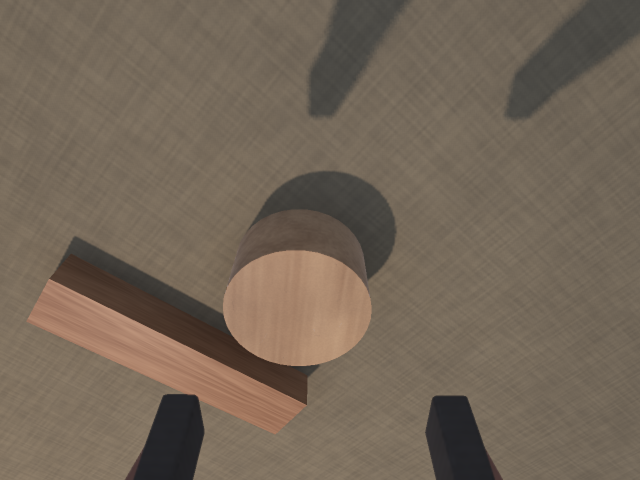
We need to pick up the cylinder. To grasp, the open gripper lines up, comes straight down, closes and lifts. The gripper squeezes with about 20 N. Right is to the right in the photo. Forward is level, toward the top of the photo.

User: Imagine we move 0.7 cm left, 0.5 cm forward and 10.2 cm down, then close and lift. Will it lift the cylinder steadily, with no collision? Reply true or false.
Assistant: false

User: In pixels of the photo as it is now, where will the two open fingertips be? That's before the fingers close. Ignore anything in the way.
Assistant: (232, 224) and (368, 225)
